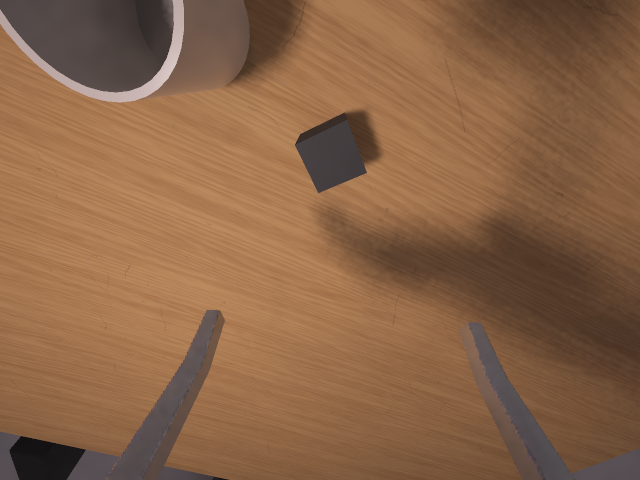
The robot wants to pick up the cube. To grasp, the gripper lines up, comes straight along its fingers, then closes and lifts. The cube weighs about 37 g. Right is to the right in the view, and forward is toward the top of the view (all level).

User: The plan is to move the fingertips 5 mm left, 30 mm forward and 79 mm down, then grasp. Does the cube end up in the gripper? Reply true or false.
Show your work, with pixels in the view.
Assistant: Open fingertips: [248, 189] and [416, 196]
Their height above the table: 41 mm
Way in: clear.
Between the pads: nothing. They close 5 mm short of it.
Answer: false

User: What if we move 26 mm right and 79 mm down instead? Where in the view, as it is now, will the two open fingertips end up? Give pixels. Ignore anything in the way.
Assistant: [298, 230] and [453, 237]
